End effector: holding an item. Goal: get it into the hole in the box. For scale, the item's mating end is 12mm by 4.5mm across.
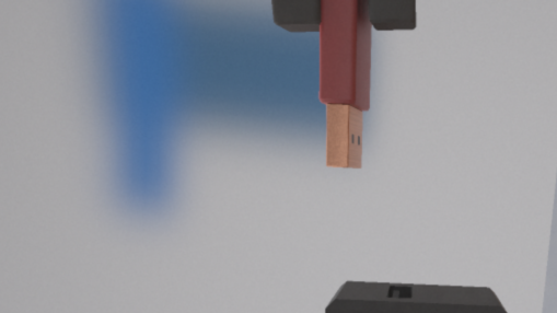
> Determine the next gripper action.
Turn the item 7° counterclockwise, as seen from its rear end. Shift the item 0.0124 m right. Then guide it straight in.

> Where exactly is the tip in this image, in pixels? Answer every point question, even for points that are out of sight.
(344, 167)

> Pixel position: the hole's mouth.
(400, 291)

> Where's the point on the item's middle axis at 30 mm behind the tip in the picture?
(347, 10)

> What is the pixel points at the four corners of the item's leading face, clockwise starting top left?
(325, 166), (348, 167), (361, 168), (341, 167)

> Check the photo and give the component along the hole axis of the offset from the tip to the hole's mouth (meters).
0.0259 m

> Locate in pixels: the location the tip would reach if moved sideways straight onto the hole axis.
(404, 171)

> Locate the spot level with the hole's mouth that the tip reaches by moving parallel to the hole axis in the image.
(342, 290)
